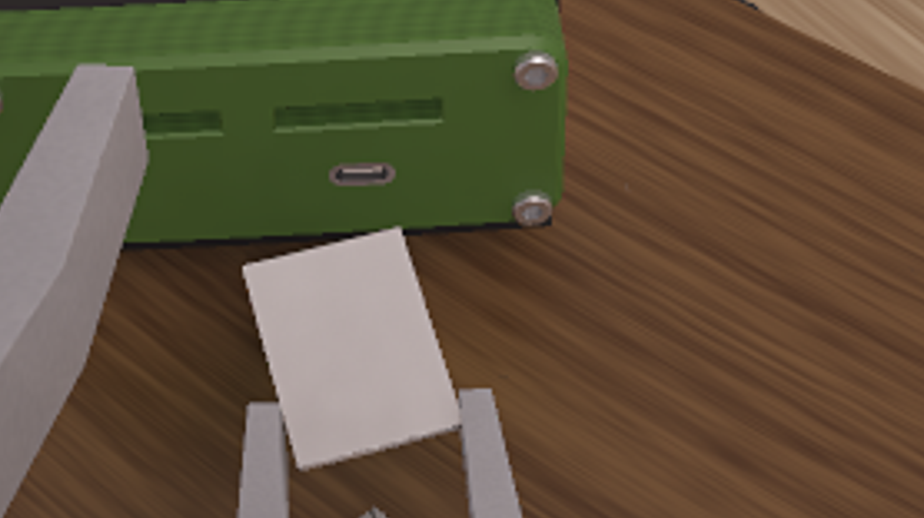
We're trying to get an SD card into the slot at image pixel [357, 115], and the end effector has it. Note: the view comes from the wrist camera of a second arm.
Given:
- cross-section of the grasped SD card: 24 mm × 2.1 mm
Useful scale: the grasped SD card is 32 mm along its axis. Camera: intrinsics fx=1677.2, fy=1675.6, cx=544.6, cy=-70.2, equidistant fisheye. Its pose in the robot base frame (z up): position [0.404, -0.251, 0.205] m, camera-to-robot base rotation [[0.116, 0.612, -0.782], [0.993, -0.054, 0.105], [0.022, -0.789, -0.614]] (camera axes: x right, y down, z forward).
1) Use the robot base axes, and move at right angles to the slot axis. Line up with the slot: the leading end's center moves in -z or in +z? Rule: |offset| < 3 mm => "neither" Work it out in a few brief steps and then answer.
Move right ≈ 6.3 mm, along [0.00, 1.00, -0.04]
Move away from the camera ≈ -0.4 mm, along [0.00, -0.04, -1.00]
z: 6.3 × -0.04 + -0.4 × -1.0 = 0.1 mm
Answer: neither
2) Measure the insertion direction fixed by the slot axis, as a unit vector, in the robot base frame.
[-1.00, 0.00, 0.00]
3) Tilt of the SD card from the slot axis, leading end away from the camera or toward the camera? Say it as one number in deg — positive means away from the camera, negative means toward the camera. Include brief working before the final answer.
If it were straight, the SD card would be seen about 49° from end-on
It's seen about 66° from end-on
Its rear end leans 66 - 49 = 17° away from the camera, so its leading end points toward the camera
Answer: -17
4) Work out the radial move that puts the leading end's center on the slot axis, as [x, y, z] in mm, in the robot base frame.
[0.0, 6.3, 0.2]
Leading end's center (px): (321,248)
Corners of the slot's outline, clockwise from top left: (273,110), (440,100), (440,120), (276,130)
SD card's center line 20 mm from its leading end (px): (358,371)
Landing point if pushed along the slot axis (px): (317,118)
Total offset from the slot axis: 6.3 mm
